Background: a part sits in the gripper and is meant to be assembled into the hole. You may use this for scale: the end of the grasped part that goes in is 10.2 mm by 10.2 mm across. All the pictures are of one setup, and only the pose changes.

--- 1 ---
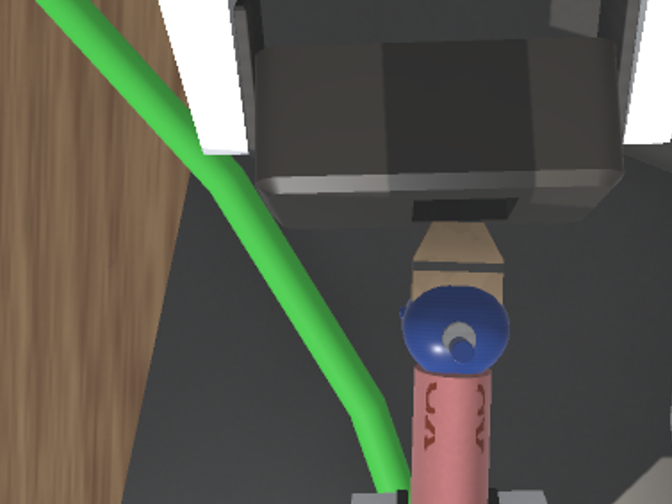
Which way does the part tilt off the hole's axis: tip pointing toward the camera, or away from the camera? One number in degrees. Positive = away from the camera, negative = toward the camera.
-9.3
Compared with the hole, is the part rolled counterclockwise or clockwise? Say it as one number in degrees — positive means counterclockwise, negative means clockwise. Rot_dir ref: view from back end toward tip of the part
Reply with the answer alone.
0.0
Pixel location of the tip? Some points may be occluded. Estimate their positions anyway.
(456, 223)
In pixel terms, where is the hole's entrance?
(462, 210)
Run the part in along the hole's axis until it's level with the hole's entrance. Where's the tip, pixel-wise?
(456, 216)
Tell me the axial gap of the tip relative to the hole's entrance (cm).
0.1 cm

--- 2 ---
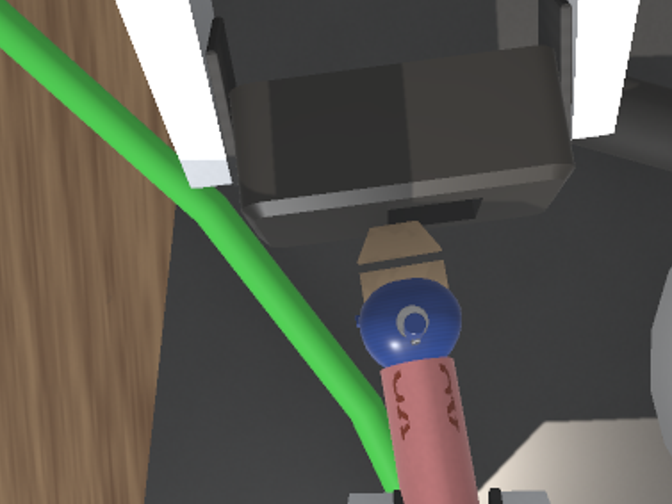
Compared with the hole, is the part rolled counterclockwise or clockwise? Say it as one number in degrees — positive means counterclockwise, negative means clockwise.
0.0
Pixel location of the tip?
(393, 229)
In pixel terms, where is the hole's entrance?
(433, 214)
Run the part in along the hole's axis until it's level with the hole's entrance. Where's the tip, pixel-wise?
(392, 219)
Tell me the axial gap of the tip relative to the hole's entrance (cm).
0.1 cm

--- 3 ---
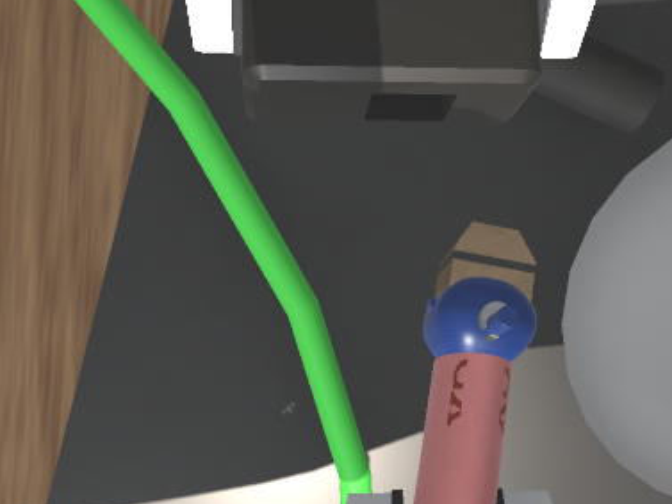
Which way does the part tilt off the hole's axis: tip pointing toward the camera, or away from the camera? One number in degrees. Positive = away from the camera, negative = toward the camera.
+5.7
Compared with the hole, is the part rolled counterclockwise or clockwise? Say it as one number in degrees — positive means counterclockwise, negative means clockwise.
-0.9
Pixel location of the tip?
(489, 231)
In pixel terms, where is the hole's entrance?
(409, 107)
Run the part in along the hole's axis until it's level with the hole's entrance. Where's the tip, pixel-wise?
(483, 87)
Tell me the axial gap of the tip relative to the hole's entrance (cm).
1.9 cm

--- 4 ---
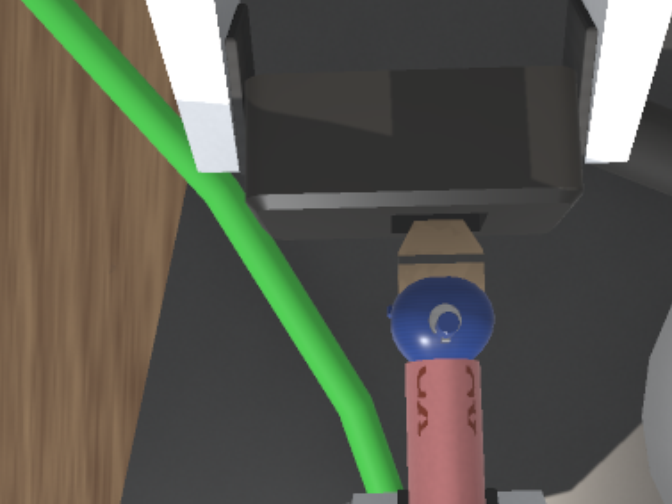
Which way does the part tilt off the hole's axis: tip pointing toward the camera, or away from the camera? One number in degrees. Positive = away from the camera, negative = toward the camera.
0.0
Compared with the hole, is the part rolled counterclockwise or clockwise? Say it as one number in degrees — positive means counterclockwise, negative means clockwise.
0.0
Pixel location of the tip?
(437, 224)
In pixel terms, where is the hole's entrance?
(437, 223)
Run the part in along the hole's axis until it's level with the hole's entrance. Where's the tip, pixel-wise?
(437, 223)
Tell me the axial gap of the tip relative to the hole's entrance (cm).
0.0 cm

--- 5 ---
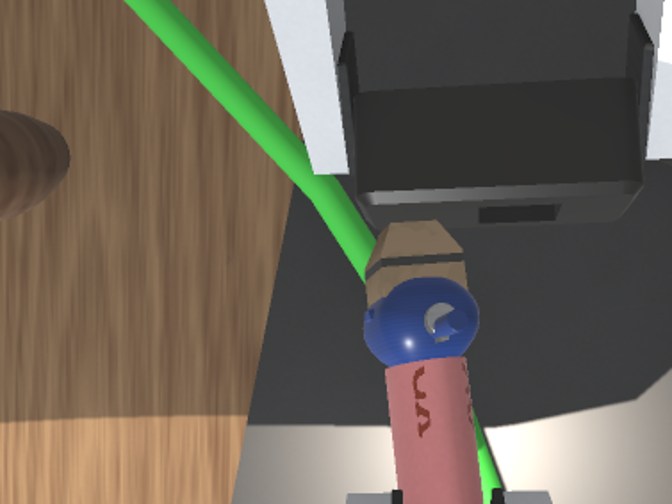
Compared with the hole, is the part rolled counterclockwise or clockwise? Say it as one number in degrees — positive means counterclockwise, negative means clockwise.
-17.6
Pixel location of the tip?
(407, 226)
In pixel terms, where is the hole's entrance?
(518, 214)
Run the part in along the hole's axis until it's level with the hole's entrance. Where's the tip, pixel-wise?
(406, 184)
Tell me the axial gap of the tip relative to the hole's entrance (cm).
0.5 cm

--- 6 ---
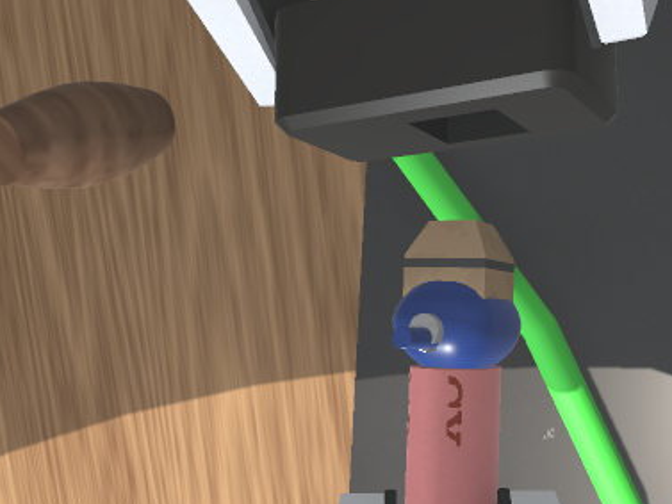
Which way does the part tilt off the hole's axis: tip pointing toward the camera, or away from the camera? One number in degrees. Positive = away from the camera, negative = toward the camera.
-4.4
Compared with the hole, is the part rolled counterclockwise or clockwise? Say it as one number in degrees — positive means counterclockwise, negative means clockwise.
-2.5
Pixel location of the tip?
(461, 222)
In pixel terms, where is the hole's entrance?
(470, 127)
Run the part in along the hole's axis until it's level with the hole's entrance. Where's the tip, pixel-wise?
(459, 124)
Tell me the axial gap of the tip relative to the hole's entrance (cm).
1.2 cm

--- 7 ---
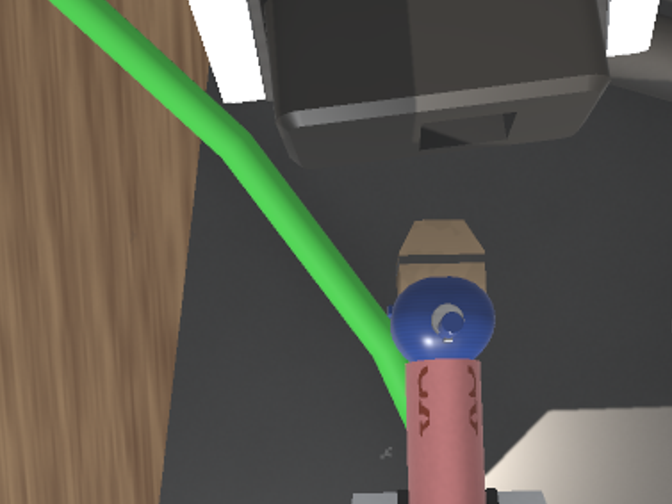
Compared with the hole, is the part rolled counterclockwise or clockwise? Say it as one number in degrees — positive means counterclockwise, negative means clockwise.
-1.9
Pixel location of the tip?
(437, 224)
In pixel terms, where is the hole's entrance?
(465, 131)
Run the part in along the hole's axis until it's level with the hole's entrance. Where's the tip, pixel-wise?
(426, 140)
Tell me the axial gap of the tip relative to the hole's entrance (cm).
1.1 cm

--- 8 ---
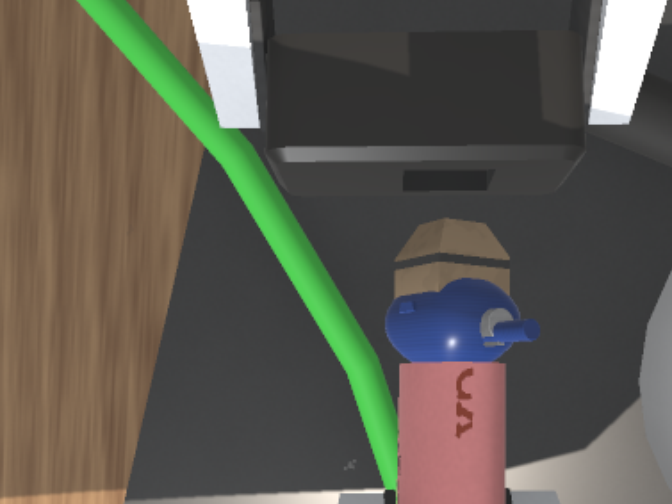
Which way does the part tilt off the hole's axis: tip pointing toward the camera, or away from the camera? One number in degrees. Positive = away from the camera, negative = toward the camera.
-0.7
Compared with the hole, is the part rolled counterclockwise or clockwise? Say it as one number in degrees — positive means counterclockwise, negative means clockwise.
-30.3
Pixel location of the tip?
(451, 224)
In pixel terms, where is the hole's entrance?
(447, 180)
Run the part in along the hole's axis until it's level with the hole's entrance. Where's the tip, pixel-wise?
(451, 169)
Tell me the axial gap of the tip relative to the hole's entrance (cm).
0.7 cm
